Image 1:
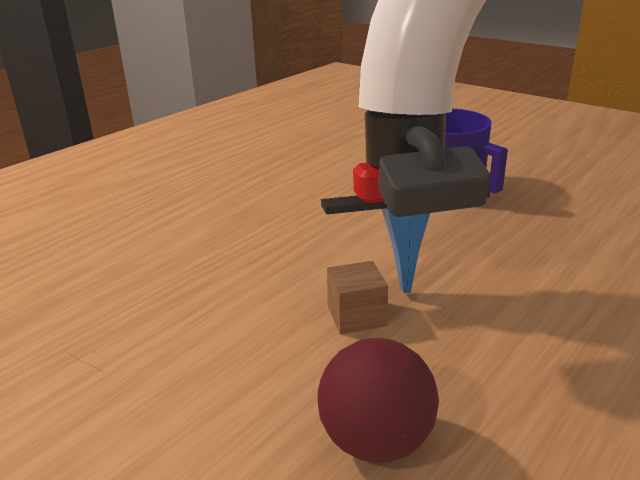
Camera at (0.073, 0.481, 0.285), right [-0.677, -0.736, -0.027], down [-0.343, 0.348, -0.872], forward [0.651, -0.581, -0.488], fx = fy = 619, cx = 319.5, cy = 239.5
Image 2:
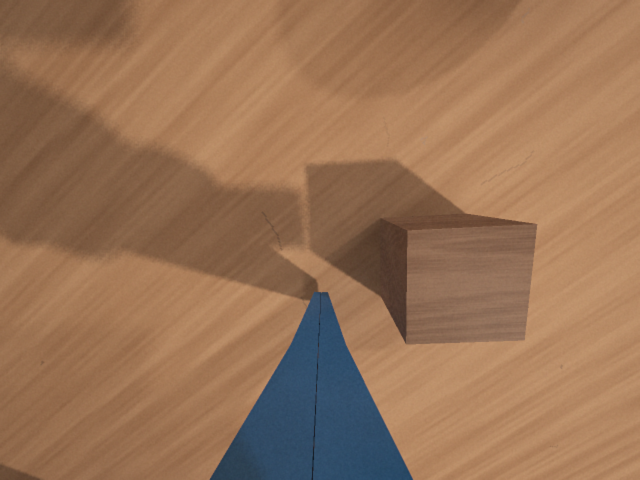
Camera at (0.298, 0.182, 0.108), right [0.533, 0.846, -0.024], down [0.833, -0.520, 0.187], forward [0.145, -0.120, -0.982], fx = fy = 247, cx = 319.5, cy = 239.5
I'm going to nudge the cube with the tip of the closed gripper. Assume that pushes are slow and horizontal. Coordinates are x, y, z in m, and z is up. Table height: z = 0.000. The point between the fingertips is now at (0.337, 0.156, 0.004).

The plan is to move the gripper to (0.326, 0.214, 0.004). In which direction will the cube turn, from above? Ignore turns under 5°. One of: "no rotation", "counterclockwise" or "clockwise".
clockwise

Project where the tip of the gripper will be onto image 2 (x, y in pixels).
(426, 210)
